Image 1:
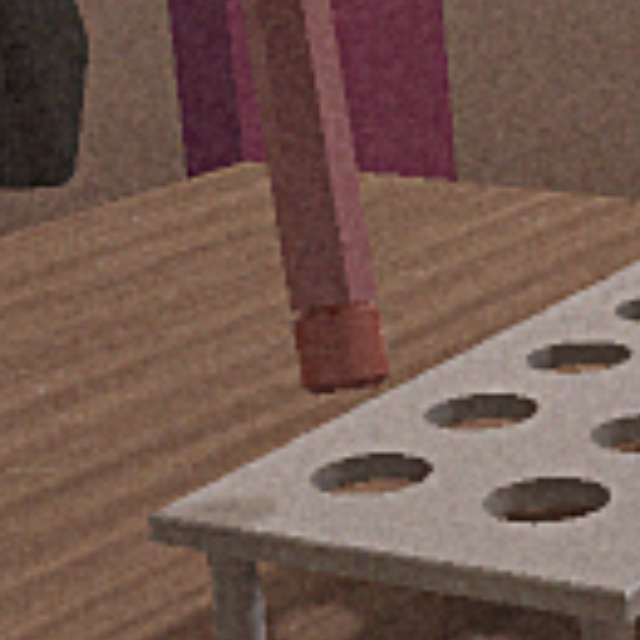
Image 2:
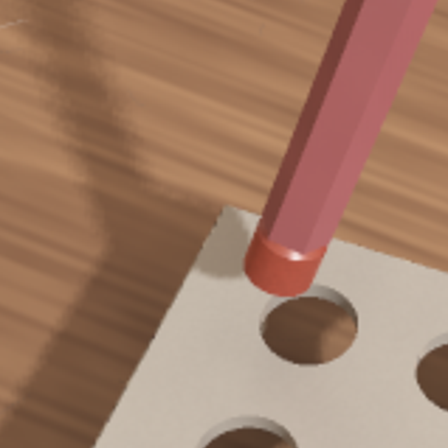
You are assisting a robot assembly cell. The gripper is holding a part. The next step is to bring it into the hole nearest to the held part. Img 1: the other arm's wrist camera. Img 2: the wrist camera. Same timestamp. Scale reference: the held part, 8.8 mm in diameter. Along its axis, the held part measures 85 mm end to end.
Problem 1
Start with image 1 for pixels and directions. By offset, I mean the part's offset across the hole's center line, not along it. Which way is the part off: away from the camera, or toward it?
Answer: toward

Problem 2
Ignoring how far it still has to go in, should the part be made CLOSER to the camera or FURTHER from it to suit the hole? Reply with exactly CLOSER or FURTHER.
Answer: FURTHER

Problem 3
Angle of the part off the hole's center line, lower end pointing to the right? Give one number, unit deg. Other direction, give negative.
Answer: +4

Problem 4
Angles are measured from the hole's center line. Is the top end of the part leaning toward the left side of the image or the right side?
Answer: Left side

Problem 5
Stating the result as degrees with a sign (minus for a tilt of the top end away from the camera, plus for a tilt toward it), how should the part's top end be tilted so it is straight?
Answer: +17°

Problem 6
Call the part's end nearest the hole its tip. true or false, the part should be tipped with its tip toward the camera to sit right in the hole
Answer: false
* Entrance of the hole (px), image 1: (370, 473)
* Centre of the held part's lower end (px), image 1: (347, 390)
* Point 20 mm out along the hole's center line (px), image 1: (353, 285)
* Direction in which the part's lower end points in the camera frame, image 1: [0.16, 0.99, -0.03]
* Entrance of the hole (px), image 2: (309, 323)
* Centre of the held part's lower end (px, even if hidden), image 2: (276, 275)
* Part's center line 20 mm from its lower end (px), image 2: (324, 159)
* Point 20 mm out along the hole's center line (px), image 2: (314, 231)
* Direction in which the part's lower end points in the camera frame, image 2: [-0.39, 0.70, 0.59]
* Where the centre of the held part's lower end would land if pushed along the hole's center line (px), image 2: (275, 321)
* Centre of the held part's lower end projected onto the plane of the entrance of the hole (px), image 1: (357, 488)
